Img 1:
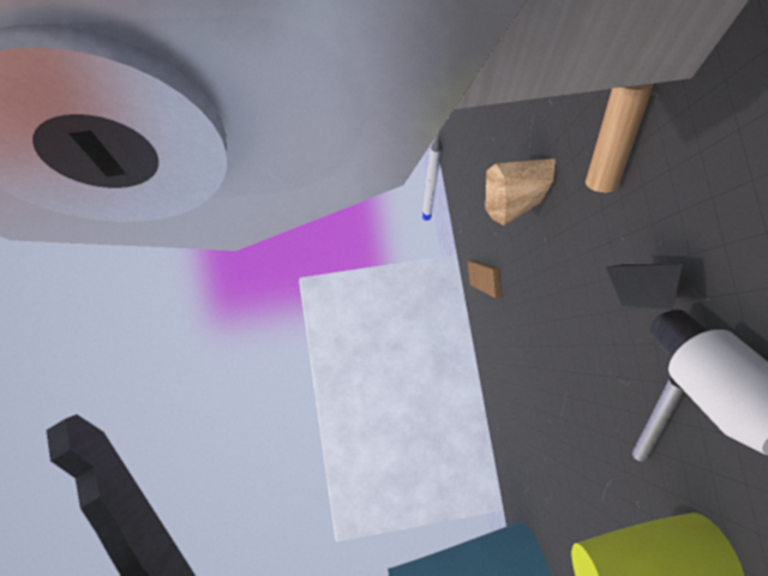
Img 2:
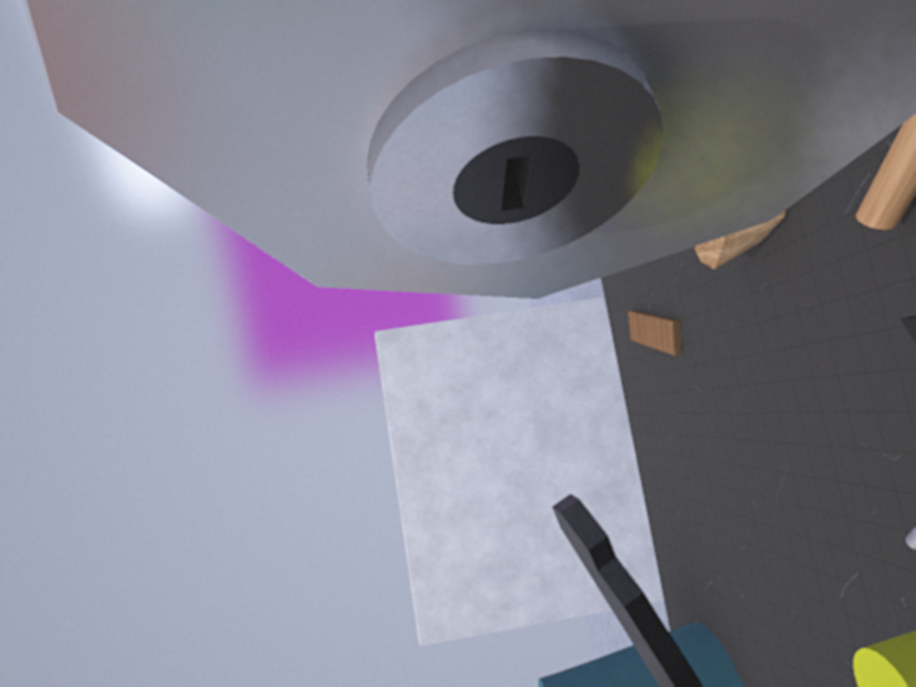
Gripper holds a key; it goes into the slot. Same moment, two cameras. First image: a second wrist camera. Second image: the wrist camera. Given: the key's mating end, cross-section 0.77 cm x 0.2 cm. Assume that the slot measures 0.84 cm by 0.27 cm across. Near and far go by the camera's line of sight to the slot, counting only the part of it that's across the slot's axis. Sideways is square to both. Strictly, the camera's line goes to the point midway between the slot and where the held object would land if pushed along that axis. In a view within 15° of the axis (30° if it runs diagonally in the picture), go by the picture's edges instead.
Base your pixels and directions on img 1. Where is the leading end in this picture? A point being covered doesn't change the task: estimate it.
[61, 421]
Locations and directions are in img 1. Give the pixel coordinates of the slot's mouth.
[99, 154]
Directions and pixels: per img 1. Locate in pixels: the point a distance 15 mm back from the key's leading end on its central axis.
[140, 543]
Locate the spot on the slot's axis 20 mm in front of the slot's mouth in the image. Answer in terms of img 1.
[84, 297]
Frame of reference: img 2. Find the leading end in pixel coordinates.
[565, 502]
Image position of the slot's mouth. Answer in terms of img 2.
[516, 184]
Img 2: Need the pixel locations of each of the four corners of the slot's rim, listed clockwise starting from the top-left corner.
[506, 158], [533, 154], [524, 207], [500, 210]
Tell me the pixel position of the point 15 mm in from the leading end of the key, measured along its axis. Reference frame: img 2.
[656, 648]
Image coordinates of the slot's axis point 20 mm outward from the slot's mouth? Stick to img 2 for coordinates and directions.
[560, 355]
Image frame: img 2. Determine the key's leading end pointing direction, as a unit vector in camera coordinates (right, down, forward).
[-0.53, -0.85, -0.02]
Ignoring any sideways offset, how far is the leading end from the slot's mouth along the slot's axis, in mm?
32.7 mm
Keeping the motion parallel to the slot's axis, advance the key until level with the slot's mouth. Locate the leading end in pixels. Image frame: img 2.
[493, 200]
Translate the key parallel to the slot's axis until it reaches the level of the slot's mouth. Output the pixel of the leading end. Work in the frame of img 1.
[90, 167]
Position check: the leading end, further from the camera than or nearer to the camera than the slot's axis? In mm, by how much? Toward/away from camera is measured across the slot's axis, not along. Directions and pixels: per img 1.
Further, 3.0 mm
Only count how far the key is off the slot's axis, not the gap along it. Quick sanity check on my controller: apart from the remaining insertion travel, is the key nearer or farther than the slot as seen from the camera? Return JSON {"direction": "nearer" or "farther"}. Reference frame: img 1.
{"direction": "farther"}
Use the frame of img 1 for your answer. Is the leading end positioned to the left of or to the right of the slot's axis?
Left
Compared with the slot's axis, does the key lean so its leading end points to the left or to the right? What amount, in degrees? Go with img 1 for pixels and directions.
Left, 32 degrees
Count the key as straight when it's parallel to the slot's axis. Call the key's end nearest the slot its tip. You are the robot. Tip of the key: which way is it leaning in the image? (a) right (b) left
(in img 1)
b
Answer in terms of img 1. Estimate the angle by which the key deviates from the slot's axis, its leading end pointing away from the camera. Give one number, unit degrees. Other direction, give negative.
-6
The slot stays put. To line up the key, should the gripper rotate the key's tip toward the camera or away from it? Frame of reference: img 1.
Rotate the tip 6° away from the camera.
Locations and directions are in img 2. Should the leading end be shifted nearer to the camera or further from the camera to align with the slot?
Nearer
